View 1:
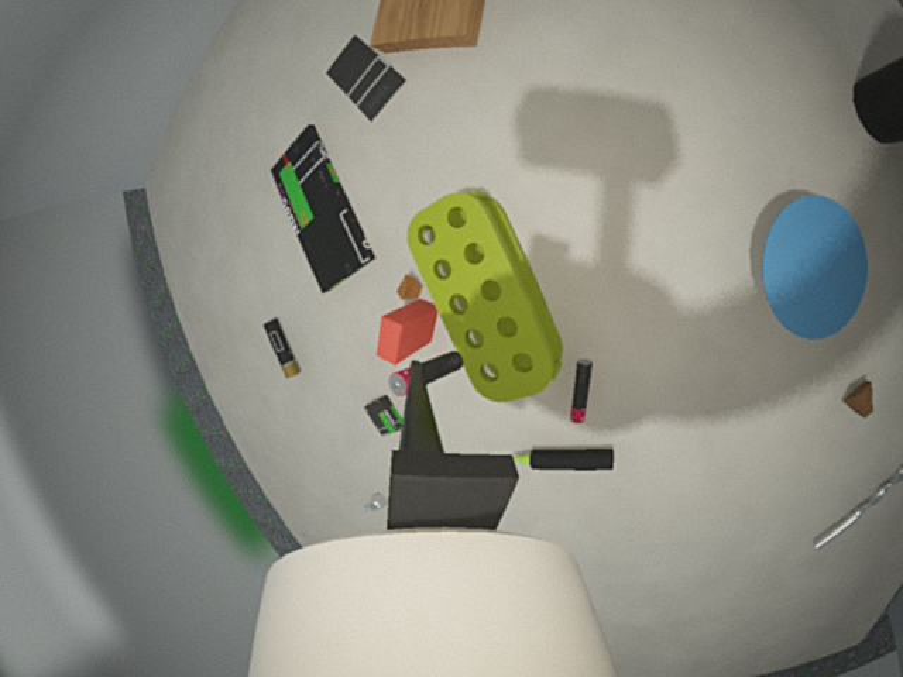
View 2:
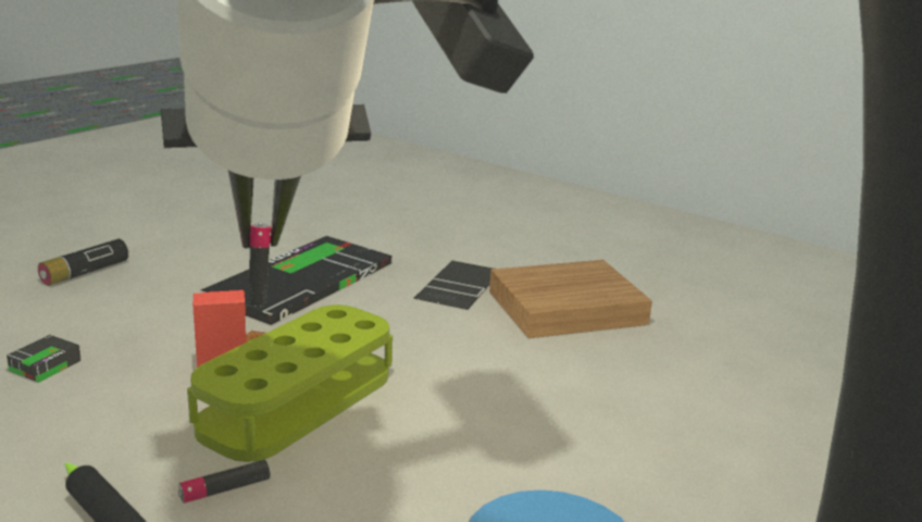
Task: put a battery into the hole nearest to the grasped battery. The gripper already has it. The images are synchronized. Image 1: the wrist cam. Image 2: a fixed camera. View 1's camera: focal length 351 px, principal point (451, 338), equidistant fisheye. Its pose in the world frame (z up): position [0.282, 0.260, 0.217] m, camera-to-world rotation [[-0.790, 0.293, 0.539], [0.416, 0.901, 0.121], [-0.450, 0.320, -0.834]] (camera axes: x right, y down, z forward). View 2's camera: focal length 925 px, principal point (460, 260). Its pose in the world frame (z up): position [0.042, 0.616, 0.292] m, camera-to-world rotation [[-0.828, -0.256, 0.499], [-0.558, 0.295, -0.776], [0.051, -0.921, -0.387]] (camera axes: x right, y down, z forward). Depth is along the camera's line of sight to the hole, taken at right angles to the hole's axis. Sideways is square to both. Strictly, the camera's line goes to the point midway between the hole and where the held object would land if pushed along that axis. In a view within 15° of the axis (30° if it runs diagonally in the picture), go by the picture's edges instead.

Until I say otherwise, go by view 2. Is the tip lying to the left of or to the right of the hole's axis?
right

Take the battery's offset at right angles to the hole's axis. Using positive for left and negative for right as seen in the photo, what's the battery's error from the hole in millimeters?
-1.4 mm

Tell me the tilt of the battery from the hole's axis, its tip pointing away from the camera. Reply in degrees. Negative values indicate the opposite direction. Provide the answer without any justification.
-9

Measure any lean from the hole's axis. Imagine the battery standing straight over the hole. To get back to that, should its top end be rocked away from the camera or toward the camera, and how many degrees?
Toward the camera, 9 degrees.

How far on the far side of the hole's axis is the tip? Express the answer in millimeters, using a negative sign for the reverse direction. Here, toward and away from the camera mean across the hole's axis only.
-3.7

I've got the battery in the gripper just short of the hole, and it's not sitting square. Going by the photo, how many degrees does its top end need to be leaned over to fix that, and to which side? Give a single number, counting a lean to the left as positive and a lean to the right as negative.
5°

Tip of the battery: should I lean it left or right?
Right.

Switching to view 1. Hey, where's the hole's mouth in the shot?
(474, 338)

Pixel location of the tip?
(455, 360)

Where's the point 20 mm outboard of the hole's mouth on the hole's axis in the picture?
(459, 350)

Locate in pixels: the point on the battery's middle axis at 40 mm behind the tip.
(403, 382)

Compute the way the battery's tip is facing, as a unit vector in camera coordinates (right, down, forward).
[0.56, -0.18, 0.81]

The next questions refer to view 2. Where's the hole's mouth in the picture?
(256, 355)

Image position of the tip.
(257, 304)

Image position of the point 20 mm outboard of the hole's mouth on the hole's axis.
(255, 323)

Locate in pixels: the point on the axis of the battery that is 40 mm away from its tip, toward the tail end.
(260, 232)

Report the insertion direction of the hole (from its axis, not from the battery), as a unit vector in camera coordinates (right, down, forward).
[-0.05, 0.92, 0.39]

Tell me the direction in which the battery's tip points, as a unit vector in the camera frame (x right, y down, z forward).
[-0.09, 0.97, 0.22]

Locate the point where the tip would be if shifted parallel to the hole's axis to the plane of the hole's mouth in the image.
(259, 358)

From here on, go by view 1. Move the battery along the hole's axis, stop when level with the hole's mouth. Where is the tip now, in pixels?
(480, 339)
